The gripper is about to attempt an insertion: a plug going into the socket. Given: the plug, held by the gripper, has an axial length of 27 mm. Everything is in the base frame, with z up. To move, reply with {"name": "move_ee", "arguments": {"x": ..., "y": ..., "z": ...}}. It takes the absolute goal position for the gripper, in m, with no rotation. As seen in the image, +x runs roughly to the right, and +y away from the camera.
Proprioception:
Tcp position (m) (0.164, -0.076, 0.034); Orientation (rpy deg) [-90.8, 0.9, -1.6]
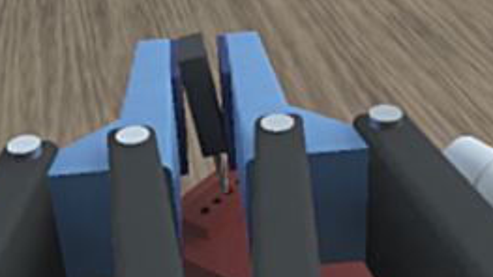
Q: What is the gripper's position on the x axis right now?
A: 0.164
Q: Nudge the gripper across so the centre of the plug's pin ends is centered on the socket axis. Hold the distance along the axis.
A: {"name": "move_ee", "arguments": {"x": 0.163, "y": -0.077, "z": 0.034}}
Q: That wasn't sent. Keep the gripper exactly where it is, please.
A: {"name": "move_ee", "arguments": {"x": 0.164, "y": -0.076, "z": 0.034}}
